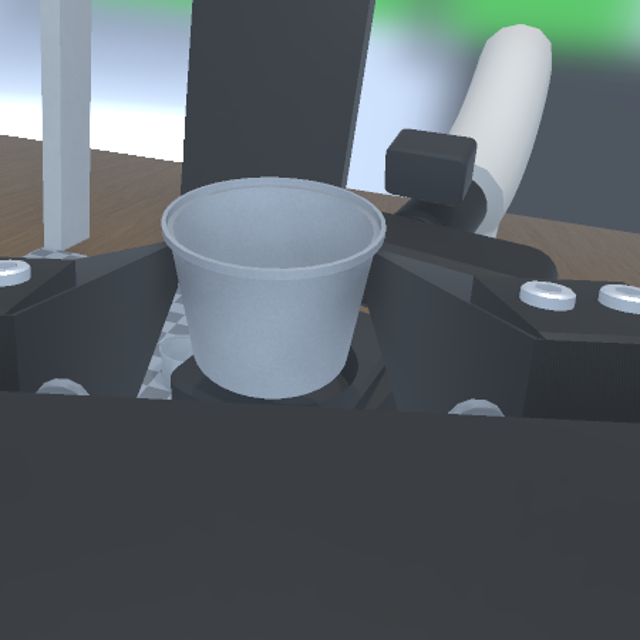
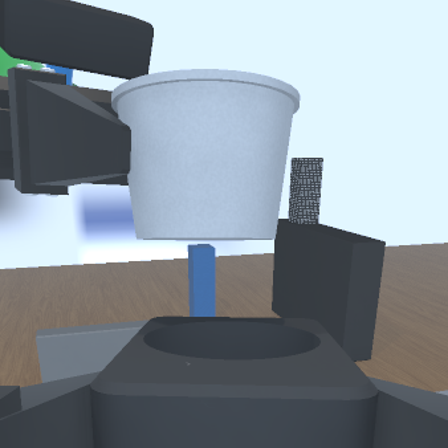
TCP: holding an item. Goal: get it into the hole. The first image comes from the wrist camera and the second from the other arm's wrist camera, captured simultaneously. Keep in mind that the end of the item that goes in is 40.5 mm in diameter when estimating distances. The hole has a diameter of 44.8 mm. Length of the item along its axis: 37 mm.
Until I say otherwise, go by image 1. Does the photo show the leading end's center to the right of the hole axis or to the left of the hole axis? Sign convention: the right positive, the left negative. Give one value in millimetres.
-5.7

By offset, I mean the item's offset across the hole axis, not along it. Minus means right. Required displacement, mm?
-5.7 mm

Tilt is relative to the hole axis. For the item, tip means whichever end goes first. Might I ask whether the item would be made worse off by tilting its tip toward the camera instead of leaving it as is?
No

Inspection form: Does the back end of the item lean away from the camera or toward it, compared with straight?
The back end leans 2° toward the camera.

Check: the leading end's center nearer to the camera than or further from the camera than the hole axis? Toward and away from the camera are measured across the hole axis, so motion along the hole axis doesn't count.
nearer

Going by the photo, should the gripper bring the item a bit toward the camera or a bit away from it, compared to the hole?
A bit away from the camera, 26.6 mm.

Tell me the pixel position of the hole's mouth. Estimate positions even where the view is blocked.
(288, 356)

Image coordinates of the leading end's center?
(270, 343)

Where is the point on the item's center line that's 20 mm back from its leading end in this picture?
(271, 278)

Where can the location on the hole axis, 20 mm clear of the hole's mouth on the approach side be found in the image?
(292, 304)

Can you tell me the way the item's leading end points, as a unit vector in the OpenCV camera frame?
[0.00, 0.90, 0.44]

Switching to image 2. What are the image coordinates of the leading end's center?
(205, 239)

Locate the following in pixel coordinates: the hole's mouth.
(231, 337)

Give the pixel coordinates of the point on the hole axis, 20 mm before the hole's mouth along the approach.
(232, 257)

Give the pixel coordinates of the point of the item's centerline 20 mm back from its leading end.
(205, 167)

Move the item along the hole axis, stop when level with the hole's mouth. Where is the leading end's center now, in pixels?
(205, 318)

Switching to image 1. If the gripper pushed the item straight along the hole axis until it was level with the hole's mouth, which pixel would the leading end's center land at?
(267, 413)

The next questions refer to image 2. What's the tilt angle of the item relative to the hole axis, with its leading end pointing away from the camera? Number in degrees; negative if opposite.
-2

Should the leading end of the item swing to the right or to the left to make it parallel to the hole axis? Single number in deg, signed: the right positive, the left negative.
0
